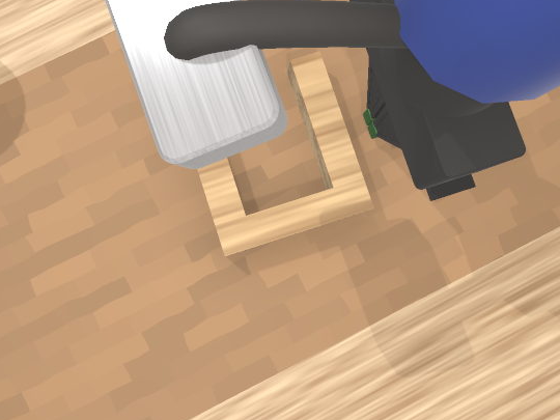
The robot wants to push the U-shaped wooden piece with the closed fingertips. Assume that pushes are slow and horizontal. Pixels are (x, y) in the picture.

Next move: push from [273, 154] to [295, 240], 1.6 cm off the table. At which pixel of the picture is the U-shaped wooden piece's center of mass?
[276, 168]

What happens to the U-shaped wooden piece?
It slides along with almost no turn.
